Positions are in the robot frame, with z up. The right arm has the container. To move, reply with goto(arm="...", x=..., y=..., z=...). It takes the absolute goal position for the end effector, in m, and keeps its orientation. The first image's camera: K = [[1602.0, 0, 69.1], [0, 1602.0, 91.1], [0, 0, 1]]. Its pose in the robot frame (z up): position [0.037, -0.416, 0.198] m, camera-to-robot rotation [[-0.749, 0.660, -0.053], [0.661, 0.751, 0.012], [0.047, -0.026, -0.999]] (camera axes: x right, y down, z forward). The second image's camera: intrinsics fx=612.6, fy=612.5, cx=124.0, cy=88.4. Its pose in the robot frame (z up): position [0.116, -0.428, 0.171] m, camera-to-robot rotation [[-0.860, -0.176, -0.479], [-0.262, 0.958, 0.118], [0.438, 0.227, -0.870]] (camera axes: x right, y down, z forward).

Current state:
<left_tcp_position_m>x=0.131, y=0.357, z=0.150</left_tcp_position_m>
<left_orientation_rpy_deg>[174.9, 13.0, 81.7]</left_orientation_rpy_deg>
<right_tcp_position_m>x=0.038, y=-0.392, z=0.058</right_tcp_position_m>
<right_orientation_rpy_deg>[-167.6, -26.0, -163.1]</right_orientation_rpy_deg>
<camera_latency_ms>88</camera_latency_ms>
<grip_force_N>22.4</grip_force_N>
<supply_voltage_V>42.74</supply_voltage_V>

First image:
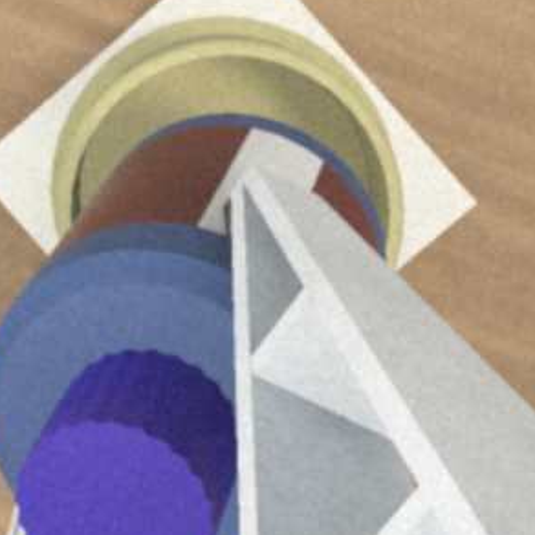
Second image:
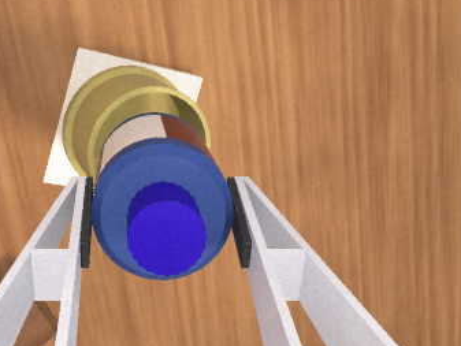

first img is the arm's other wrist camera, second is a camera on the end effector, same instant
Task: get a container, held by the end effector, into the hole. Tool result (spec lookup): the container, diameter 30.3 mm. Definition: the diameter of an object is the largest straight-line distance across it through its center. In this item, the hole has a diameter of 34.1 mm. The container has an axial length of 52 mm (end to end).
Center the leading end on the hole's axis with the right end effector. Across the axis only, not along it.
goto(arm="right", x=0.037, y=-0.394, z=0.058)
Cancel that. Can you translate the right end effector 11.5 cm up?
goto(arm="right", x=0.038, y=-0.392, z=0.173)
